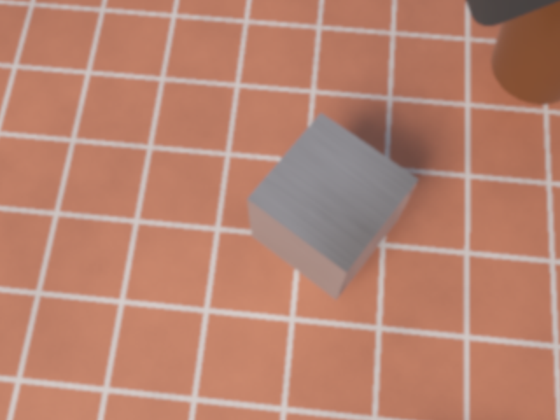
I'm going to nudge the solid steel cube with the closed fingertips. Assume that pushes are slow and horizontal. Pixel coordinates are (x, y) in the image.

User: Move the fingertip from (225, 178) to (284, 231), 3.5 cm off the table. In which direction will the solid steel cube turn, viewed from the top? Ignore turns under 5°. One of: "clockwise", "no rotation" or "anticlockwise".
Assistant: anticlockwise
